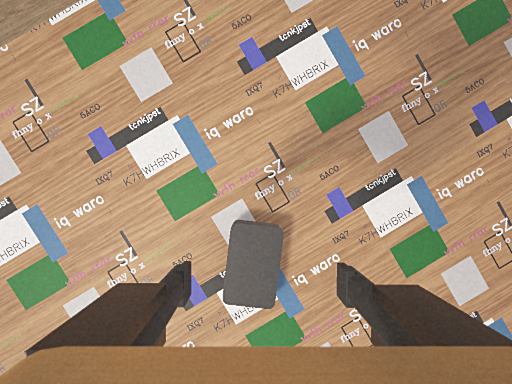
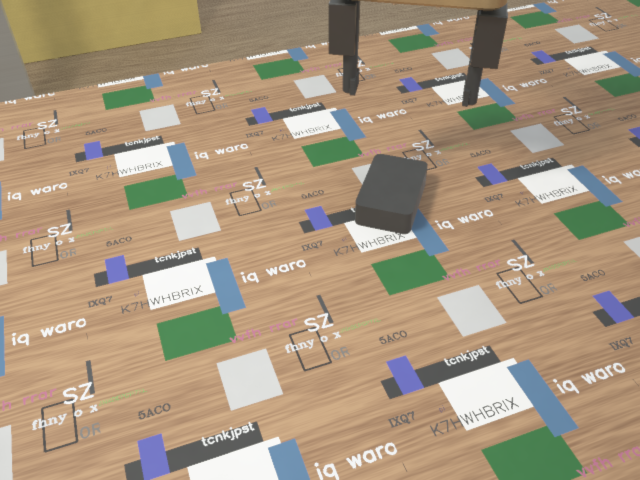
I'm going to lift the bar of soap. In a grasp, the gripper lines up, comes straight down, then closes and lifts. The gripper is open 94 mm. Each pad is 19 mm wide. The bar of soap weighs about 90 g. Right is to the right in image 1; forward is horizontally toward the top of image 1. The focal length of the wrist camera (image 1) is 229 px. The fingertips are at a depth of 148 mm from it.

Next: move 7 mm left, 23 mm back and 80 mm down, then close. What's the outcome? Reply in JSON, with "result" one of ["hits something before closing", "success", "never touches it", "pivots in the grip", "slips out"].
{"result": "never touches it"}
